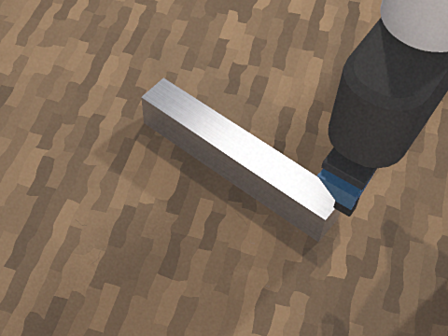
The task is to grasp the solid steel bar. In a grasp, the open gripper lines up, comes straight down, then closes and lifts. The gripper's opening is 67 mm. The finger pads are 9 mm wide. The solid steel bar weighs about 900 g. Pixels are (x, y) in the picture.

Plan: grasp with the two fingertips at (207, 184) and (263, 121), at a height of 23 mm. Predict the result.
It's held firmly, and lifts cleanly.
